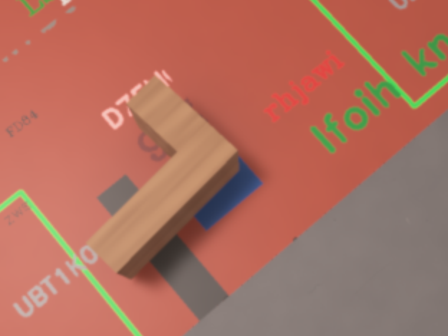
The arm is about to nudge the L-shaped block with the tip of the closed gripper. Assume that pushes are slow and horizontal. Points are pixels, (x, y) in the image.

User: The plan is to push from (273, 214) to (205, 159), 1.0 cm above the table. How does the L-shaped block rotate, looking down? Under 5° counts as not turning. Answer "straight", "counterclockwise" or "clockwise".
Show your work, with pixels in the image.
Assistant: In the image, it goes mostly left.
The center of mass is at (168, 179).
The push's line passes above the center of mass.
Pushing left, above the center of mass, turns it counterclockwise.
Answer: counterclockwise
